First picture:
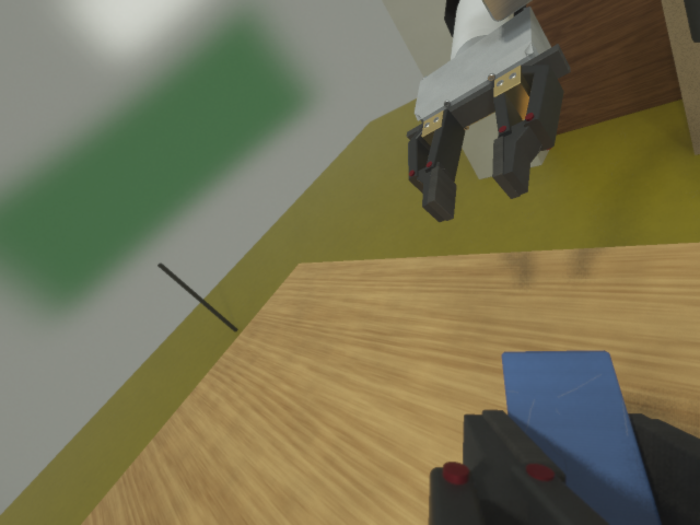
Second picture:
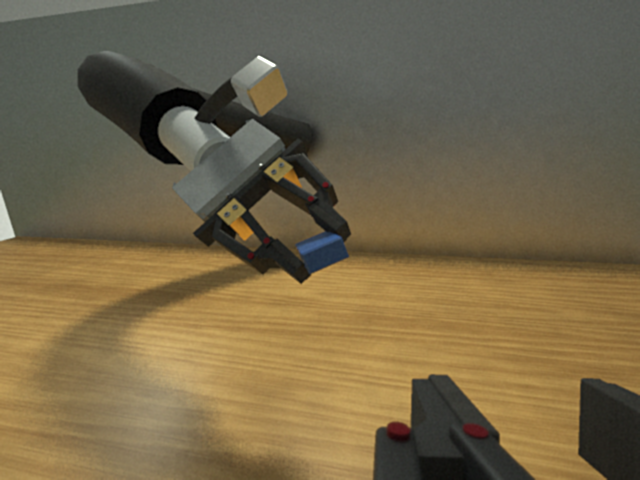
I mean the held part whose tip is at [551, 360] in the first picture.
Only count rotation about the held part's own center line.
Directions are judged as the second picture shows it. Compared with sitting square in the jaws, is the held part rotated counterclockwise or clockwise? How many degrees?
clockwise, 20 degrees
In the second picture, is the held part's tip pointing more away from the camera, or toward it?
toward
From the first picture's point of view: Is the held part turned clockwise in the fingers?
no
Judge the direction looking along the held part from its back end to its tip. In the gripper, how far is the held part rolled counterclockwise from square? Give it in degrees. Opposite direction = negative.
20
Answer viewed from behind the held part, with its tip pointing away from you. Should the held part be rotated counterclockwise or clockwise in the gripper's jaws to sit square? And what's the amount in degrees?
clockwise, 20 degrees
